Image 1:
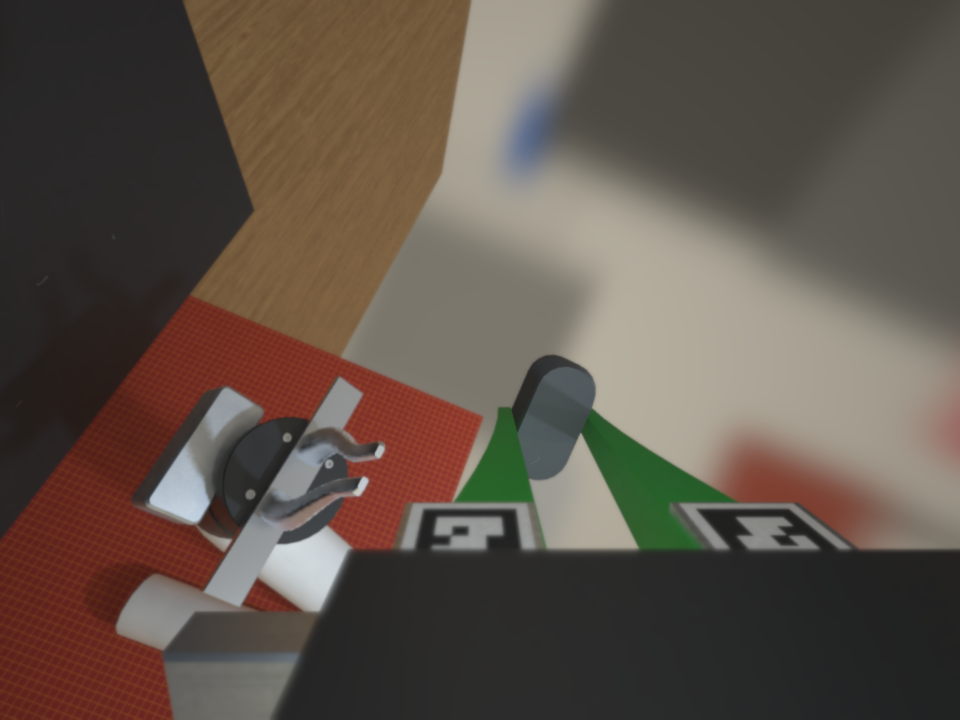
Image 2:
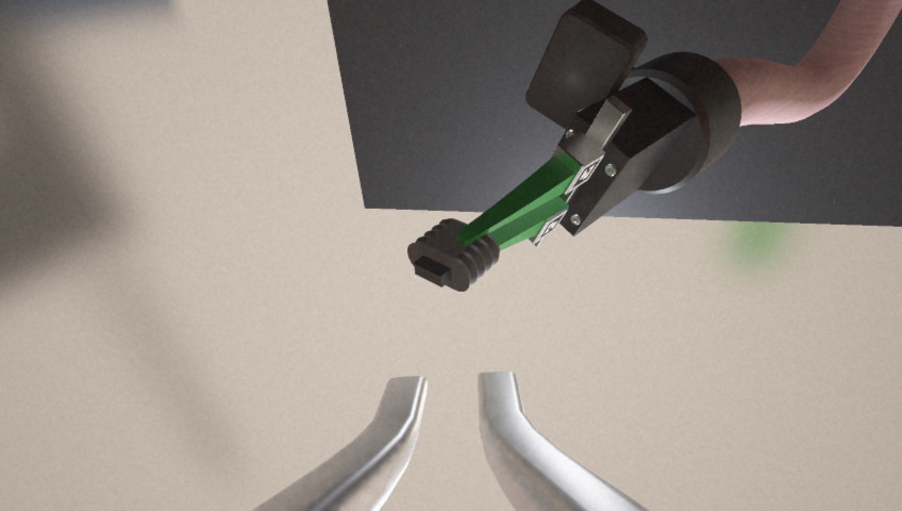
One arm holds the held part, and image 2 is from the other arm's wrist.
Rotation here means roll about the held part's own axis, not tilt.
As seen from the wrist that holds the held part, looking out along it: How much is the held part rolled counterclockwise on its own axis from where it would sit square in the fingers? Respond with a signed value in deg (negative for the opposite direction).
-23
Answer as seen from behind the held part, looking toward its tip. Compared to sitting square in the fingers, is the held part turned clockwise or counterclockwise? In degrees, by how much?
23° clockwise
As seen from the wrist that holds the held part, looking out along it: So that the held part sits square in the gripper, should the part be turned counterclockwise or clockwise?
Counterclockwise
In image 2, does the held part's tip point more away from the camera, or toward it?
Toward
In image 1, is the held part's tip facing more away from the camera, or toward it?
Away
